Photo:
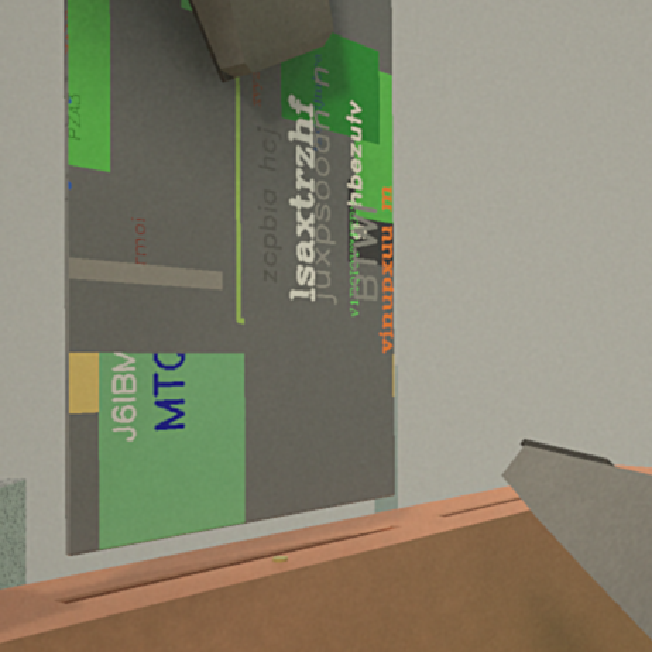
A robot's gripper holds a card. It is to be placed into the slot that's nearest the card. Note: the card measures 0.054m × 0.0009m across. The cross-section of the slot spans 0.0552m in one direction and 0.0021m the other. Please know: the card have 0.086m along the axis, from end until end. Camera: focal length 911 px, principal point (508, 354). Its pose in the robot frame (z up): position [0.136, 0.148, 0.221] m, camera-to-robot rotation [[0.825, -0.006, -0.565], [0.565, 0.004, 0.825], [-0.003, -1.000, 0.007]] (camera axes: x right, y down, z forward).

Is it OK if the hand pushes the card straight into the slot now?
Yes. It's lined up and straight, so slide it straight in.

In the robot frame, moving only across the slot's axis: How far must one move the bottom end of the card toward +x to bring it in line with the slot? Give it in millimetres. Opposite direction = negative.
0

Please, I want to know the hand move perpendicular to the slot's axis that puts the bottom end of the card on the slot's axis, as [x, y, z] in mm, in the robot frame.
[0.0, 0.0, 0.0]

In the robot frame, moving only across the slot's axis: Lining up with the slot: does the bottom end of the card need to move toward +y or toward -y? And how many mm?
0 mm

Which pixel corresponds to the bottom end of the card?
(259, 520)

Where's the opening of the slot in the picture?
(259, 556)

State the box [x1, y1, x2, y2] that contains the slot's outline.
[59, 525, 399, 602]

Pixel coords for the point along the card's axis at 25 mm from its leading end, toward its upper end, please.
(258, 335)

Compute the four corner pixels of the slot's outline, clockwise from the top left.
(59, 599), (389, 525), (399, 526), (70, 602)

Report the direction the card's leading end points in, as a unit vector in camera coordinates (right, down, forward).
[0.01, 1.00, -0.01]

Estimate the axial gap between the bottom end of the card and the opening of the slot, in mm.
5

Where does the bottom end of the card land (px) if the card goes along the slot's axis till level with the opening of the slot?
(259, 556)
